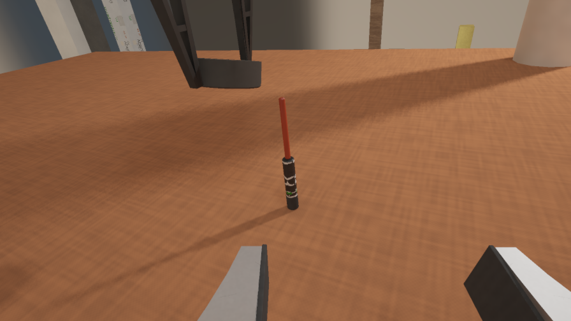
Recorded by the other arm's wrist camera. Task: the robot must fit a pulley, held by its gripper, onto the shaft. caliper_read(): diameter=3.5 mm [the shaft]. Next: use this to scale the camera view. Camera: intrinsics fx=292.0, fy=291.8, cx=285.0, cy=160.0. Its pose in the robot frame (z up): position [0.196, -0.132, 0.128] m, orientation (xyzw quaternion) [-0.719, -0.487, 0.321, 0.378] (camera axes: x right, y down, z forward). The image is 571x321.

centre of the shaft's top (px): (281, 97)
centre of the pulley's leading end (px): (226, 85)
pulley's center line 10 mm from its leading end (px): (226, 66)
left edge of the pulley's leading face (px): (190, 83)
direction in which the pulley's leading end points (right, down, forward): [-0.05, 0.94, 0.33]
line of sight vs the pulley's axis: 85 degrees
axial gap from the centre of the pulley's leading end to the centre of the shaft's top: 7 mm
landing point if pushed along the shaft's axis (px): (228, 96)

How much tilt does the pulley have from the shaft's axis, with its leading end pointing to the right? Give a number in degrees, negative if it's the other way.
-10

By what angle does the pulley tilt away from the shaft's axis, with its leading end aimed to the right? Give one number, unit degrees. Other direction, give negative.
-10

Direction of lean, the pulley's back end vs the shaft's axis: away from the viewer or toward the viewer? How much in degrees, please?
away, 10 degrees

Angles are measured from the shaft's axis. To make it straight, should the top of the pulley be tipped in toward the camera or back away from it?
It should be tipped 10 degrees in toward the camera.

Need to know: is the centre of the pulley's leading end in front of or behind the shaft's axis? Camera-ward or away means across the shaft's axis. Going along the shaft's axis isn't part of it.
behind

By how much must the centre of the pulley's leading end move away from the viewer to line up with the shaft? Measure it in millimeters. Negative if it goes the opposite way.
-14

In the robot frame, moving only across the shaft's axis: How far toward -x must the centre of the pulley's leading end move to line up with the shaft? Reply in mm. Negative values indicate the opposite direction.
-20

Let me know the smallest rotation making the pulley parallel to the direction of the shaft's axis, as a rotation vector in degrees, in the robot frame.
[12, 8, 0]

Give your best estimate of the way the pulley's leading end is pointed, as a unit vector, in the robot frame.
[0.14, -0.20, -0.97]

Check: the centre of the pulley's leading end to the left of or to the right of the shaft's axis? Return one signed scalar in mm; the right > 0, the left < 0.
-29

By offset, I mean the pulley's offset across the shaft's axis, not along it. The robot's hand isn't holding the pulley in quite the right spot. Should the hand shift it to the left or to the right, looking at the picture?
It should shift it to the right.
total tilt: 14 degrees
